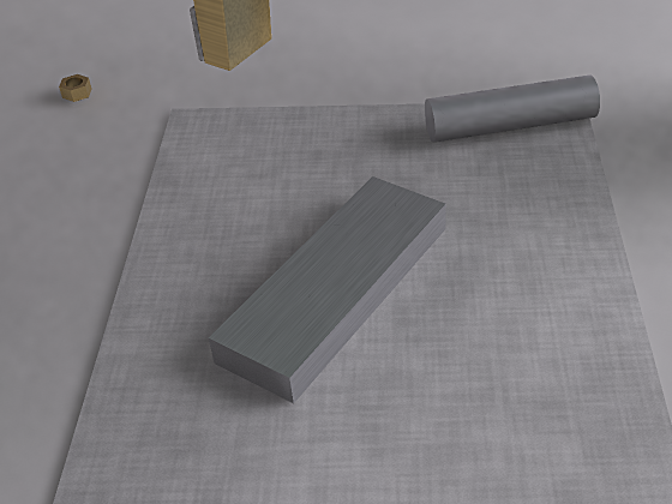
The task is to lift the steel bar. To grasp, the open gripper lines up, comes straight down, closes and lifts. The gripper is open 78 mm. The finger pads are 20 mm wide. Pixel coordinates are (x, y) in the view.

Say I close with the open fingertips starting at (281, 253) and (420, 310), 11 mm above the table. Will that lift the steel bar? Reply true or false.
true
